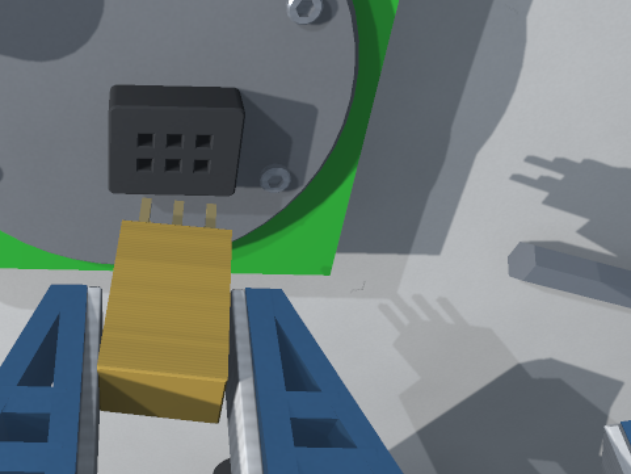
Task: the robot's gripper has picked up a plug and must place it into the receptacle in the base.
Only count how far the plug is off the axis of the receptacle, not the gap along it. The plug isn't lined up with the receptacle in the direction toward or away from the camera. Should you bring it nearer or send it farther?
Nearer
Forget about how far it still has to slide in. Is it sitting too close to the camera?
No
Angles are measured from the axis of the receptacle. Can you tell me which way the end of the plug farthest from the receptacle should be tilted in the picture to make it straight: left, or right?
Right
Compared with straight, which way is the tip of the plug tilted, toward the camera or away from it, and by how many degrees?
Toward the camera, 9°
